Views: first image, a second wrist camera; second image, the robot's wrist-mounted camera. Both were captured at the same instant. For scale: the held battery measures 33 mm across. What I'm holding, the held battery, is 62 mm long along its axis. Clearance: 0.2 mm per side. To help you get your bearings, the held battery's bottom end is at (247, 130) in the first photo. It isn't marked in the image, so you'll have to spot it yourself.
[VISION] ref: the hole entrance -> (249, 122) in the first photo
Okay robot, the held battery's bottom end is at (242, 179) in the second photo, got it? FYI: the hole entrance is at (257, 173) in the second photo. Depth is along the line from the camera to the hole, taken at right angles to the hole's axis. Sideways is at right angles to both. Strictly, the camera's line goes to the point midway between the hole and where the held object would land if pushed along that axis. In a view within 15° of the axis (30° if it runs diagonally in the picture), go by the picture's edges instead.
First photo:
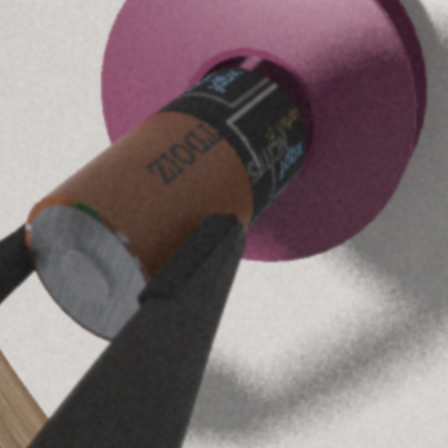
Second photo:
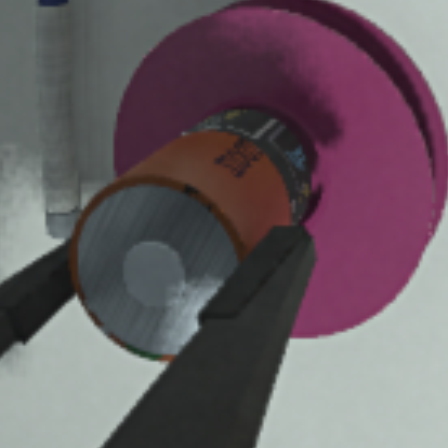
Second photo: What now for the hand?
Swing the held battery's back end 13° farther from the camera, pivoting on its tip. Move the held battery 1.2 mm down in the image and 0.8 mm closer to the camera. Then slide it straight in.

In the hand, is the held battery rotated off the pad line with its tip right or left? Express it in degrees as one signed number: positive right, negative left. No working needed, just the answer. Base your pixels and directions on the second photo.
-12

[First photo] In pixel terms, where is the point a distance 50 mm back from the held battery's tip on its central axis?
(121, 243)

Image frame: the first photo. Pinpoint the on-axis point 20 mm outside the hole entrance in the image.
(218, 150)

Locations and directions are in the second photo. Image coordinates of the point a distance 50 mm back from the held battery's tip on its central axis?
(176, 251)

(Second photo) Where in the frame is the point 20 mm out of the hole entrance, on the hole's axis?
(220, 207)

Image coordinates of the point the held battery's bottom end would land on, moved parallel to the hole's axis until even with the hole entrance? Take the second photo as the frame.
(251, 171)

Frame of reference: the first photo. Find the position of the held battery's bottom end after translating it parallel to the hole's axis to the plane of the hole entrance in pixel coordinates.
(254, 124)
